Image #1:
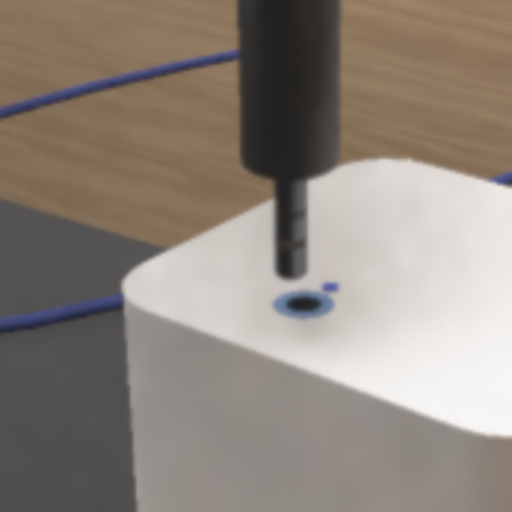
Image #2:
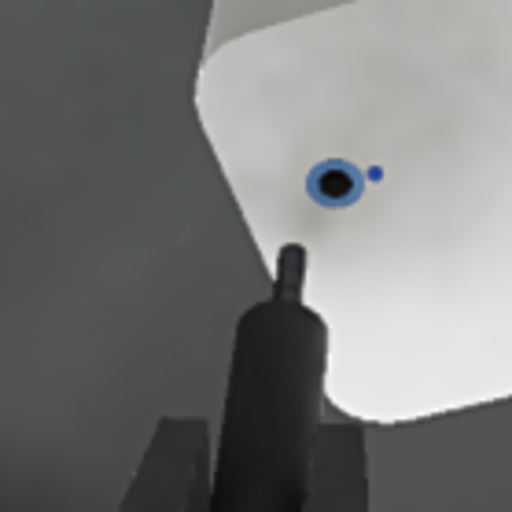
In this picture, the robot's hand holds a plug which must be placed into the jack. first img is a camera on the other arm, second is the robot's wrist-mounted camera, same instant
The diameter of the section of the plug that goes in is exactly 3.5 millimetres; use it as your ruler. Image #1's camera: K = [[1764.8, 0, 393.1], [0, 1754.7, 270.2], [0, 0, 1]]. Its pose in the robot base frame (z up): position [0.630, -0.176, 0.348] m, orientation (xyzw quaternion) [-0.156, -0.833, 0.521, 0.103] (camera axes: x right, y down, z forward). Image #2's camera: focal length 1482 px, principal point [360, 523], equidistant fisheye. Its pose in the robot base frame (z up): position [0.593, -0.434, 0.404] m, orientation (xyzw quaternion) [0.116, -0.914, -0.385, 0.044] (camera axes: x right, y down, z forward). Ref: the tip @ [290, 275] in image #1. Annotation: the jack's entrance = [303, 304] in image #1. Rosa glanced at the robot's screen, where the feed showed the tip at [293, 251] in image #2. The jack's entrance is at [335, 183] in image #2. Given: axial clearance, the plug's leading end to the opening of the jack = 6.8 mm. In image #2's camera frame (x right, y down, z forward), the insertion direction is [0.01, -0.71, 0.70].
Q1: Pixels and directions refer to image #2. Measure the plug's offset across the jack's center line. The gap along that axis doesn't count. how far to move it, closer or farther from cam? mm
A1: closer, 5 mm
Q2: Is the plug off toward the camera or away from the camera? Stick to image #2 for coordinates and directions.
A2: away from the camera
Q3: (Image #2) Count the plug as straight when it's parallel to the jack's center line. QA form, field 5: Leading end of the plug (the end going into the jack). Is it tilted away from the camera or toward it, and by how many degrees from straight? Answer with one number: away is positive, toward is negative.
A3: -5°
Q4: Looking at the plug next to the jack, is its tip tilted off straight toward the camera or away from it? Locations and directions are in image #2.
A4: Its tip is tilted off toward the camera.
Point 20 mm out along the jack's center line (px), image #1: [301, 137]
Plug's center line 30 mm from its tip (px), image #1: [289, 13]
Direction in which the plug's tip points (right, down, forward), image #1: [-0.02, 0.86, 0.51]
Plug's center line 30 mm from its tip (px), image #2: [270, 443]
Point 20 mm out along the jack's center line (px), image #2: [331, 285]
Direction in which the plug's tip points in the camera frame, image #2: [0.05, -0.77, 0.64]
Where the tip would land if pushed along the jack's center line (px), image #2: [295, 218]
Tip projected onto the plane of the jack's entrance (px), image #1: [291, 332]
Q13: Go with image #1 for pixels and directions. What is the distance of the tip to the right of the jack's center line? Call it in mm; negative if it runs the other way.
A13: -1
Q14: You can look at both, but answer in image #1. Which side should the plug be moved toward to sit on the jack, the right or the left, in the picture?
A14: right
